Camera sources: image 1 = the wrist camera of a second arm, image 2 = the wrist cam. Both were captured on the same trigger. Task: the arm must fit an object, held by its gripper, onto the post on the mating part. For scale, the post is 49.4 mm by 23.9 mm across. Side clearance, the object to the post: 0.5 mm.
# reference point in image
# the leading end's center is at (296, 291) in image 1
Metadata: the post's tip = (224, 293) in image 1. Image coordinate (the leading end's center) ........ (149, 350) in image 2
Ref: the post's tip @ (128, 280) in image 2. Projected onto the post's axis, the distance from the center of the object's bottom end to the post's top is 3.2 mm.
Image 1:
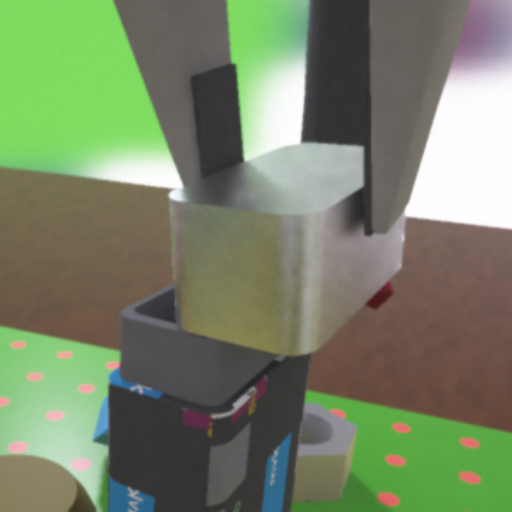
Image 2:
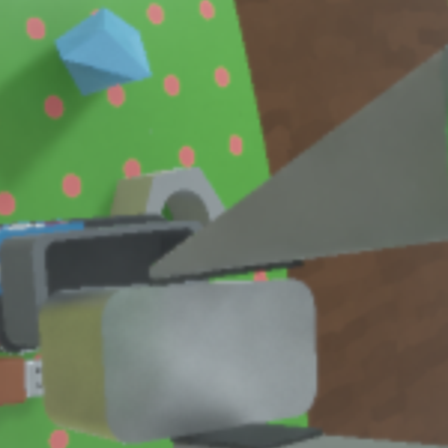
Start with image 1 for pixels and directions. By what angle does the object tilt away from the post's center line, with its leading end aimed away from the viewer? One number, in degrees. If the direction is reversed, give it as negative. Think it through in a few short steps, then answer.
If it were straight, the object would be seen about 71° from end-on
It's seen about 67° from end-on
Its rear end leans 71 - 67 = 4° toward the viewer, so its leading end points away from the viewer
=> 4
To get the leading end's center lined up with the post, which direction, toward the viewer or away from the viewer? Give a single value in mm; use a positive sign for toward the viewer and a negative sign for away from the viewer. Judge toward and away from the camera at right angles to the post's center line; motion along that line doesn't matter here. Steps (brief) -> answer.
Image 1: leading end at (296, 291), post at (224, 293)
Image 2: leading end at (149, 350), post at (128, 280)
Let g be the gap along the axis, d the offset away from image 1's camera, and s the offset to the right in image 1
s ≈ 15.2 mm
In image 1 it looks 1.3 mm out along the axis: 0.94 g + 0.33 d - 0.02 s = 1.3
In image 2 it looks 15.4 mm across the axis (down is positive): -0.5 d + 0.87 s = 15.4
Solving: g = 3.2 mm, d = -4.4 mm
=> -4.4
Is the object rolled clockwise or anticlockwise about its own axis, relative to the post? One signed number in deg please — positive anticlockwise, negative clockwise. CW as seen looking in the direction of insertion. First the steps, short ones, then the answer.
Across its leading end, its midline runs from (235, 279) to (364, 304)
Matched to the post, that would run from (233, 281) to (366, 303)
So it's rolled about 4° clockwise
=> -4
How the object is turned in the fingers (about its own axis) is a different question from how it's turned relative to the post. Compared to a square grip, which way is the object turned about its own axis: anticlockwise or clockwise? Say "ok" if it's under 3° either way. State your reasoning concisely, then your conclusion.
Across its leading end, its midline runs from (235, 279) to (364, 304)
Square in the fingers, that would run from (233, 281) to (366, 303)
So it's rolled about 4° clockwise
=> Clockwise
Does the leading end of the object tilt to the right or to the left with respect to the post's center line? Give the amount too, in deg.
Right, 5°
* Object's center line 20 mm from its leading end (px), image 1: (299, 197)
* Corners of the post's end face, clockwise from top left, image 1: (113, 314), (226, 257), (315, 275), (221, 342)
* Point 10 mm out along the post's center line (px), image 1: (227, 248)
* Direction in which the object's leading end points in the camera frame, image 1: [0.05, 0.90, 0.43]
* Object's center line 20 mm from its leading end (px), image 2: (204, 355)
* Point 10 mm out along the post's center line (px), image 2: (158, 281)
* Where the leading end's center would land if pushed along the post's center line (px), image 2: (139, 349)
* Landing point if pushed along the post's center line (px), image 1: (295, 306)
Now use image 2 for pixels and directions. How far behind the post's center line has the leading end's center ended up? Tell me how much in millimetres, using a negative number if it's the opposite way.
4.8
